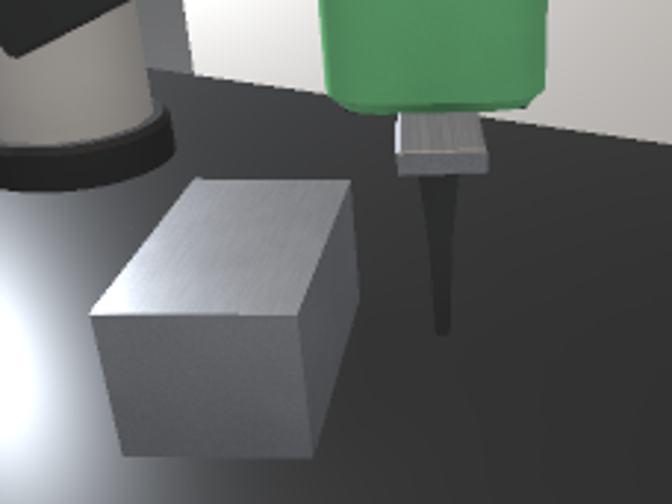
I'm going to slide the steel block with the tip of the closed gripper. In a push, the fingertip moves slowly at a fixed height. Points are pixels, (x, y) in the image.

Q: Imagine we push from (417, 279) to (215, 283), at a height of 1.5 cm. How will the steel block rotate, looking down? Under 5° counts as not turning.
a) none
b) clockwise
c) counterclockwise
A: c
